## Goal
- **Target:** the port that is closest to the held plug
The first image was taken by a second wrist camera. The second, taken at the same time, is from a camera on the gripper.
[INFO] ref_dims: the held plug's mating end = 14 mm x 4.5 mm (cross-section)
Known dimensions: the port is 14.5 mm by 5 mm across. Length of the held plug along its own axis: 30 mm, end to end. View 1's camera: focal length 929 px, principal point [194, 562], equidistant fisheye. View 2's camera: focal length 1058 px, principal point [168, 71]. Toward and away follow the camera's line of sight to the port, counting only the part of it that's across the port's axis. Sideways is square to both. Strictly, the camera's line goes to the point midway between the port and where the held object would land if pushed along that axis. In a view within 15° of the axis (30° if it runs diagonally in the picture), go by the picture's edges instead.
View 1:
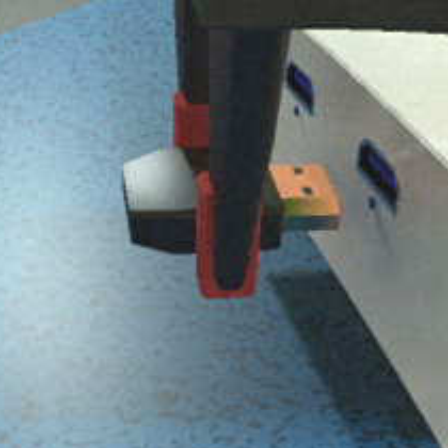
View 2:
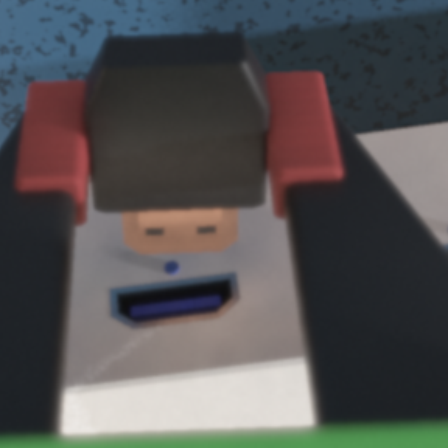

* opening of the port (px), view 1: [377, 171]
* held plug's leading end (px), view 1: [329, 193]
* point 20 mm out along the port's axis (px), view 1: [246, 178]
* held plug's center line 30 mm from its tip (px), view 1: [126, 202]
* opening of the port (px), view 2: [174, 302]
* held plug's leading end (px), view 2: [181, 240]
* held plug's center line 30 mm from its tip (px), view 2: [174, 50]
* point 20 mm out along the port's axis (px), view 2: [153, 192]
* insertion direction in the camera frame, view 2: [0.12, 0.76, 0.64]
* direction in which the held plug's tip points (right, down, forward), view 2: [0.03, 0.77, 0.63]
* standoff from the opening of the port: 6.5 mm
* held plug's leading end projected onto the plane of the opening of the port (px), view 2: [186, 273]
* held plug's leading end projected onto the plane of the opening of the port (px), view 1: [369, 191]
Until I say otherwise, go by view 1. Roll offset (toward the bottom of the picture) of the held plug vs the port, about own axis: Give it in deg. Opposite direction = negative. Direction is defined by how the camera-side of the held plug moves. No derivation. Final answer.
3
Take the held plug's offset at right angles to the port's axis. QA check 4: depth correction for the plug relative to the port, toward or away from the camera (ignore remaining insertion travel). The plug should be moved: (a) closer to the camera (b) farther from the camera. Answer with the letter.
a
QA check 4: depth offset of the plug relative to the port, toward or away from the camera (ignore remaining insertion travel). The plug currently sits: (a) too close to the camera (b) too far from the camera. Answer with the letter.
b
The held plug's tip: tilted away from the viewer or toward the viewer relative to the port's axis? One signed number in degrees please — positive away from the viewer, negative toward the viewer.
-5
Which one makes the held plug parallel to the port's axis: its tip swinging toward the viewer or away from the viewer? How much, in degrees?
away, 5°
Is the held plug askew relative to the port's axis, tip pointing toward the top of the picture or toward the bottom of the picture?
down
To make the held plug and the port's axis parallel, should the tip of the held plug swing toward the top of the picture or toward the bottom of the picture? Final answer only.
up
